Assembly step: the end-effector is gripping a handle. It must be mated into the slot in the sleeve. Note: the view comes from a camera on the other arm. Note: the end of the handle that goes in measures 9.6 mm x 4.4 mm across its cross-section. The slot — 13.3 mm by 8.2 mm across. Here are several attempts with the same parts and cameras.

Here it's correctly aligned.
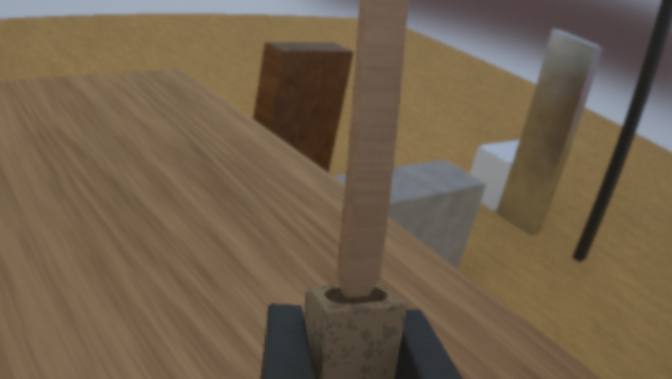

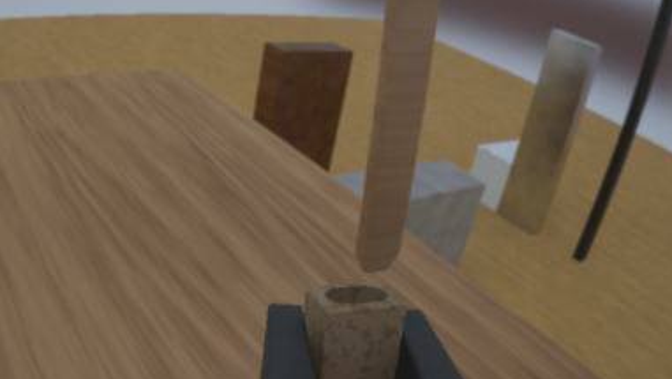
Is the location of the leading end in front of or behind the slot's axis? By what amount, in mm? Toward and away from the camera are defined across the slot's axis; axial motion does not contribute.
behind, 1.7 mm
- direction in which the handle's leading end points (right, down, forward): [-0.04, 0.86, 0.51]

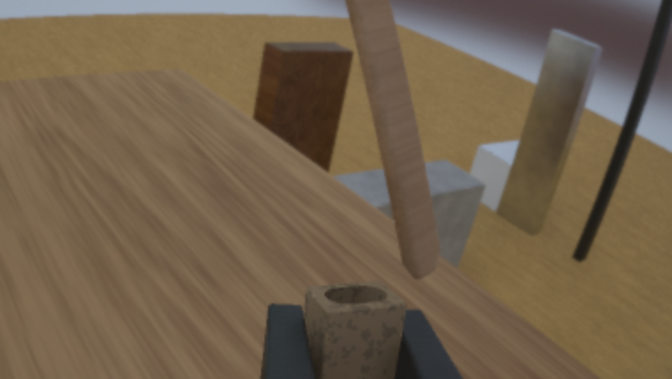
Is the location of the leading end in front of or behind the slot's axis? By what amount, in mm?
behind, 3.5 mm
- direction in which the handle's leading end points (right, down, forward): [0.25, 0.94, 0.25]

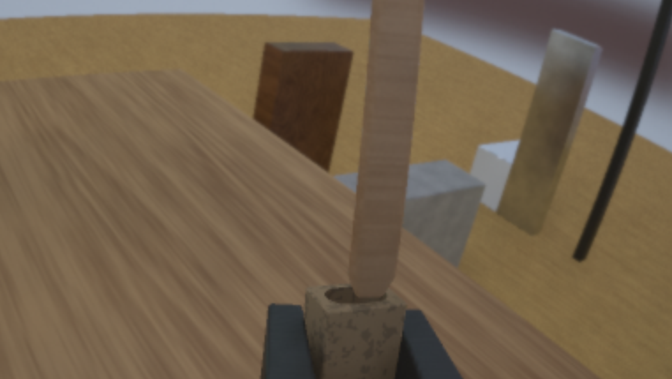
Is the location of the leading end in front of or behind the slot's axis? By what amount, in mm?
in front, 4.8 mm
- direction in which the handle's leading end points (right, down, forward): [-0.06, 0.96, 0.27]

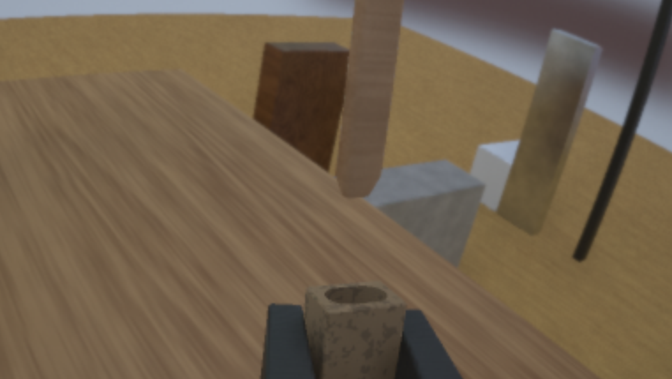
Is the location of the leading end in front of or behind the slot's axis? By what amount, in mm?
in front, 1.1 mm
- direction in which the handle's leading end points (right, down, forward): [-0.08, 0.93, 0.36]

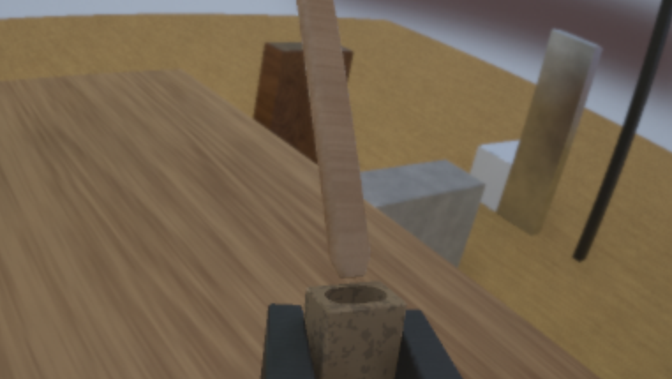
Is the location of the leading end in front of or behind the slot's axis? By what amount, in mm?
behind, 2.3 mm
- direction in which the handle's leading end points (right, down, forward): [0.10, 0.98, -0.19]

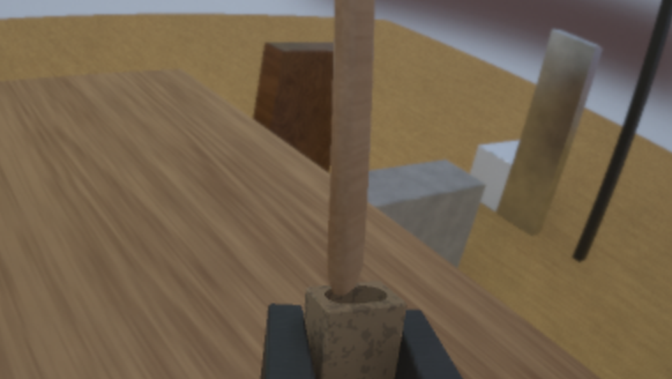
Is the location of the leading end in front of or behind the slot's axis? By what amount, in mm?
in front, 11.0 mm
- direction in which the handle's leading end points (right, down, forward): [0.00, 0.95, 0.30]

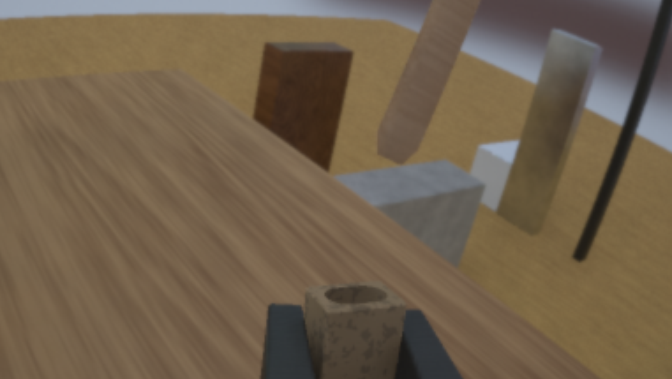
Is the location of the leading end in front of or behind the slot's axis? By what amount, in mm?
behind, 3.5 mm
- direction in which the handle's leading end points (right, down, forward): [-0.39, 0.91, 0.13]
